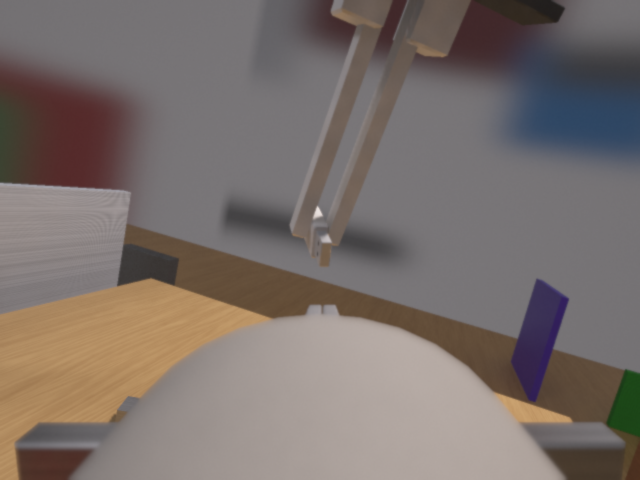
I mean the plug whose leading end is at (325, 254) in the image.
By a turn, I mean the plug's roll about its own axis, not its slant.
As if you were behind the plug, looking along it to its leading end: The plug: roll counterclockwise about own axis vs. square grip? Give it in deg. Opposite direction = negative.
-14
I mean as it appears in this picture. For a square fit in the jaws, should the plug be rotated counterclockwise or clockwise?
Clockwise
